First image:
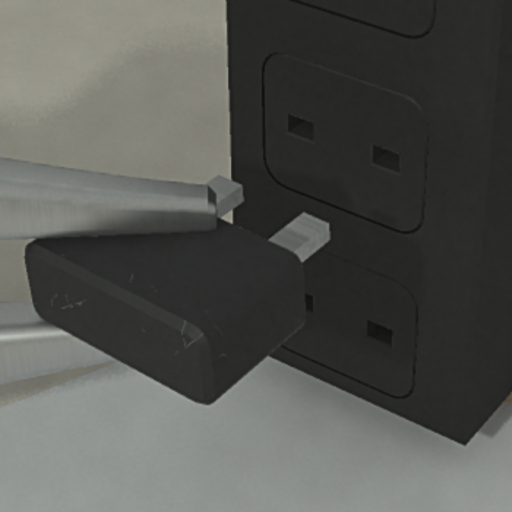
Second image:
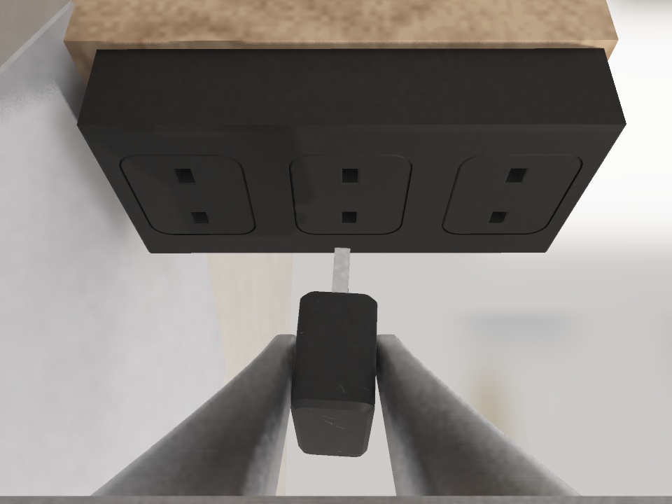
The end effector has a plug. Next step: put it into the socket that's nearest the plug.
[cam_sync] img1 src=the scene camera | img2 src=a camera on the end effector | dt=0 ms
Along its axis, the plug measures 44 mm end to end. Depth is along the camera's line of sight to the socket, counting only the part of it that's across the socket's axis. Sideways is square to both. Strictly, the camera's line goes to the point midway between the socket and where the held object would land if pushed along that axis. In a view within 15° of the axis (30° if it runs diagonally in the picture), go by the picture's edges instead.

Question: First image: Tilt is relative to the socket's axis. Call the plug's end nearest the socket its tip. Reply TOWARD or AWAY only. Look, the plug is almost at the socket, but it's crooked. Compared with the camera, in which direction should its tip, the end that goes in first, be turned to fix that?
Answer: AWAY
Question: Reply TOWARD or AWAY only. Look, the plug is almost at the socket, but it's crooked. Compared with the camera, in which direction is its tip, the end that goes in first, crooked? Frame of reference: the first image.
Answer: TOWARD
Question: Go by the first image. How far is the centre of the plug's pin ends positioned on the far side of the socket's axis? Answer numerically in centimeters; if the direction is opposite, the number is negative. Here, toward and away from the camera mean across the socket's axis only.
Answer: +0.13
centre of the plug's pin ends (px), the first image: (274, 205)
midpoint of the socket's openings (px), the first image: (341, 143)
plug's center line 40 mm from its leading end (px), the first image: (130, 313)
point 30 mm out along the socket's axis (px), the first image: (254, 207)
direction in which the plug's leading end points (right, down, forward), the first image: [0.54, -0.46, 0.70]
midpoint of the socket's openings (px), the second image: (349, 198)
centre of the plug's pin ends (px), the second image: (342, 273)
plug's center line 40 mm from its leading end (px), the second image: (333, 416)
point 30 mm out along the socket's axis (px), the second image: (350, 290)
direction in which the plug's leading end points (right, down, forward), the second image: [0.06, -0.85, 0.52]
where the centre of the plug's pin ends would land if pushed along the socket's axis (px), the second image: (341, 200)
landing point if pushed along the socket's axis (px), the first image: (344, 154)
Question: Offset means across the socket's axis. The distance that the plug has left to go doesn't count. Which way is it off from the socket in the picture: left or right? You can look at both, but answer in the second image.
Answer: Left
